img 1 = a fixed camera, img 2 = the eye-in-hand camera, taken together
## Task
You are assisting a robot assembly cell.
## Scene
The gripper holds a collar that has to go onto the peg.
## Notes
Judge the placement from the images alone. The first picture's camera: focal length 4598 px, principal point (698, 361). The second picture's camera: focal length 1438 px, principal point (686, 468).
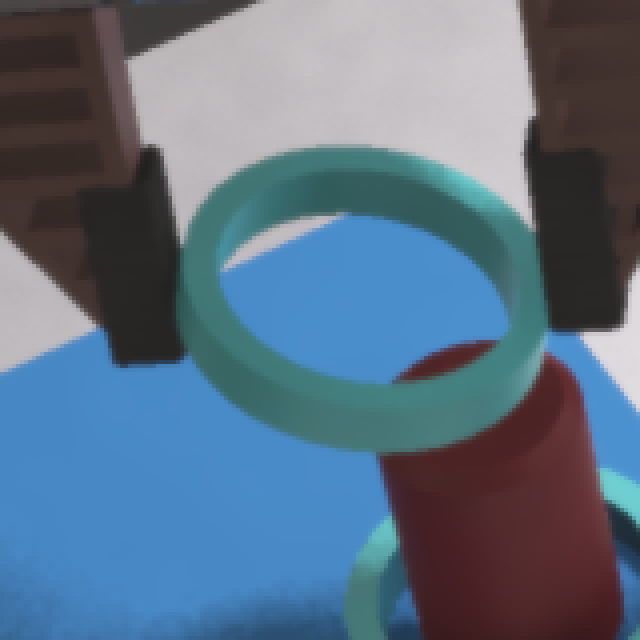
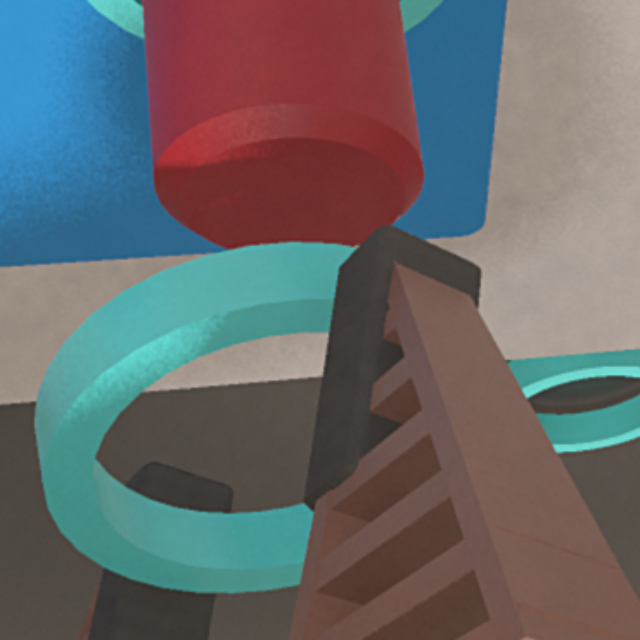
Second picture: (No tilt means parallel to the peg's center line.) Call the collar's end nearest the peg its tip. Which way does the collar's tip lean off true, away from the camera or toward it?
Away
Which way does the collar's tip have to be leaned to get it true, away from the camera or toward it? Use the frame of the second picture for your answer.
Toward
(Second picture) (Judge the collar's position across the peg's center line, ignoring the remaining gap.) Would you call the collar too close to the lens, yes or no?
No
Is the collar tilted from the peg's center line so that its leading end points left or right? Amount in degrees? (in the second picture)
7° left
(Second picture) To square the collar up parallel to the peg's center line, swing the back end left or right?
Left
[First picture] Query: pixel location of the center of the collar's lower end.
(361, 319)
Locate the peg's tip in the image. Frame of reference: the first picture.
(474, 404)
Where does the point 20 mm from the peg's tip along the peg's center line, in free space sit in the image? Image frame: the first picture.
(446, 277)
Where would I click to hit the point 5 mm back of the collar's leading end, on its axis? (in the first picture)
(366, 286)
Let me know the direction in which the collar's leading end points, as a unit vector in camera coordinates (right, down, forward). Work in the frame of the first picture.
[-0.18, 0.70, 0.70]
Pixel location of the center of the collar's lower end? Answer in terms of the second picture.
(271, 403)
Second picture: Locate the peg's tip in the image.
(294, 202)
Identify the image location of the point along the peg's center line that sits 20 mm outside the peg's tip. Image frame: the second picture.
(315, 399)
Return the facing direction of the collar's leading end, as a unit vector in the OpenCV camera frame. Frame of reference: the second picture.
[-0.35, -0.76, 0.54]
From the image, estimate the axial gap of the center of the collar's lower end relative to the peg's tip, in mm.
16
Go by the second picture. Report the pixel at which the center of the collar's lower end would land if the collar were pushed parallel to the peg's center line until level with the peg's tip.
(258, 256)
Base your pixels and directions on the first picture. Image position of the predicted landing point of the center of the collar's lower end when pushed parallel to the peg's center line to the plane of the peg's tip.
(385, 418)
